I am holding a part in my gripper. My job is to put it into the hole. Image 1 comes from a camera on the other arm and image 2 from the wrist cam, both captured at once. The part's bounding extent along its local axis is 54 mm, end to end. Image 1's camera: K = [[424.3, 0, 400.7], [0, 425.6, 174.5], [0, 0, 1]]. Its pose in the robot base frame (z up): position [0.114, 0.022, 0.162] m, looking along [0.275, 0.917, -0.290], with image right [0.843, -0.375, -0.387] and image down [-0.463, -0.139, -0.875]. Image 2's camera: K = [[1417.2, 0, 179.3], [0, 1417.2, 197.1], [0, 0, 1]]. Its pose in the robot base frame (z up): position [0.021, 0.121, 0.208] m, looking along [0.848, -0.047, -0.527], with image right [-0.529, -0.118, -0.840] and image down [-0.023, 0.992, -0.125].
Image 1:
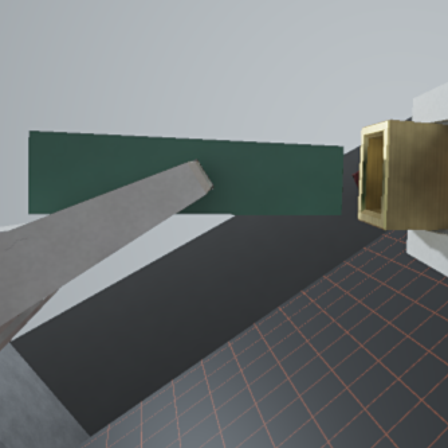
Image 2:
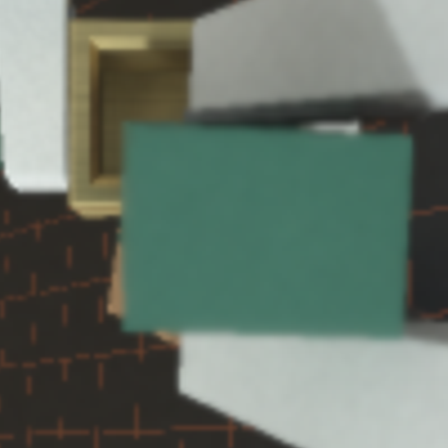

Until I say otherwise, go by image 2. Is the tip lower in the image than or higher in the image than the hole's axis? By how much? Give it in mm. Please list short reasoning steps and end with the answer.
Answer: Tip at (202, 182), hole at (184, 111)
Gap along the axis ≈ 5.2 mm
Pushed straight in, it lands at (199, 185)
Its miss has a component of 73.6 px toward the bottom of the picture
Scale that way ≈ 10.67 px/mm
Offset = 73.6 / 10.67 = 6.9 mm
=> 6.9 mm lower

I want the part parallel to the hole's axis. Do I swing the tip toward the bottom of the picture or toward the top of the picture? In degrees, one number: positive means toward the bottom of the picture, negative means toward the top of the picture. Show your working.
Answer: Tip at (202, 182)
50 mm back along its center line: (259, 226)
If it were straight, that would be at (250, 133)
The difference has a component of 93.4 px toward the bottom of the picture
At about 18.31 px/mm, that's 93.4 / 18.31 = 5.1 mm
Its back end leans asin(5.1 / 50) = 6° that way, so its tip points toward the top of the picture
=> 6

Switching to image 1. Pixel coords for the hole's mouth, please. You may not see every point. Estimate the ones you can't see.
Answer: (371, 174)

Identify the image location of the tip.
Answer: (339, 179)

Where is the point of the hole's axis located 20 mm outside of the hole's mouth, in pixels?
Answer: (273, 170)

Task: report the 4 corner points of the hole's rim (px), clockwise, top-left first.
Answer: (364, 138), (382, 134), (379, 214), (361, 209)

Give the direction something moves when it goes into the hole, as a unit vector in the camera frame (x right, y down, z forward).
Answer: [0.92, 0.04, 0.38]

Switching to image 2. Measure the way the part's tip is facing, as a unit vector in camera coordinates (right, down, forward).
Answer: [-0.05, -0.06, 1.00]

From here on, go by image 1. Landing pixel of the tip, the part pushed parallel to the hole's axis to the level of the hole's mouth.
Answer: (361, 179)
